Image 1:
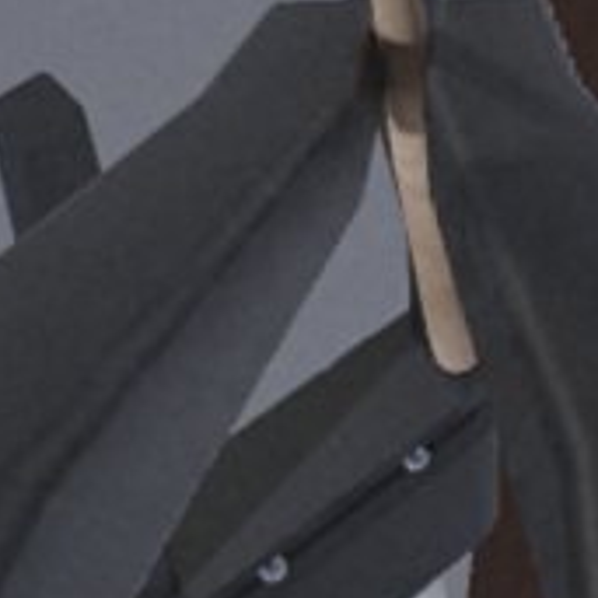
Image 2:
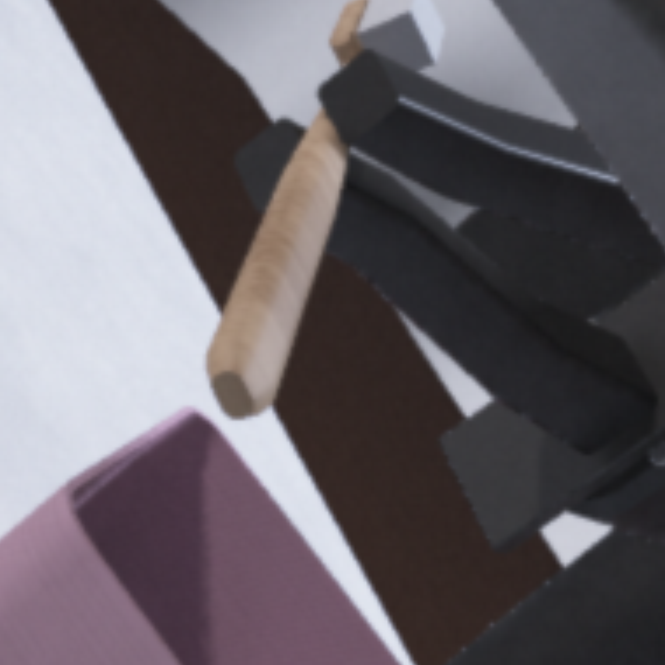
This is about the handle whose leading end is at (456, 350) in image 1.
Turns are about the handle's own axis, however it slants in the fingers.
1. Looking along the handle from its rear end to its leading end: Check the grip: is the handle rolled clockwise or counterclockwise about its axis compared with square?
counterclockwise
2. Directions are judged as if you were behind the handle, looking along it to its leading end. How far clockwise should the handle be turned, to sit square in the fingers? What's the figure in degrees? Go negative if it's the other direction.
15
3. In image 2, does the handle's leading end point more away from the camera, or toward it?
toward
